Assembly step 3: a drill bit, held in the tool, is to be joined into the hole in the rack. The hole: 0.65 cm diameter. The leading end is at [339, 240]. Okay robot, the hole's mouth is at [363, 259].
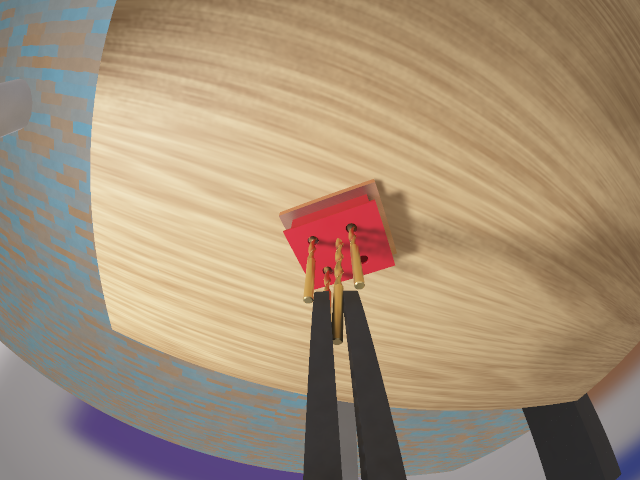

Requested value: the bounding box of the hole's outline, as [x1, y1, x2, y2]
[358, 255, 368, 263]
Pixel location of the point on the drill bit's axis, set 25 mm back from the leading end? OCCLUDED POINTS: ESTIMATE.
[339, 269]
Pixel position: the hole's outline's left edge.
[358, 260]
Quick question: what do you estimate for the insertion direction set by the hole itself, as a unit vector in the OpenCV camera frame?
[0.02, -0.52, 0.86]
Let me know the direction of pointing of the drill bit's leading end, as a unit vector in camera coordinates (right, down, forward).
[0.07, -0.55, 0.83]
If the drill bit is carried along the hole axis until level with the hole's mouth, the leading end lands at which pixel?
[339, 234]
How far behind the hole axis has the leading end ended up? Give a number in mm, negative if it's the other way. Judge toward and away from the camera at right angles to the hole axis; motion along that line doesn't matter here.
-20.9
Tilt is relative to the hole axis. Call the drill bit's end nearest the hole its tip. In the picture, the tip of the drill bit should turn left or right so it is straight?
left
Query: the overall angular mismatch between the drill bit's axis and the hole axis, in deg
3.7
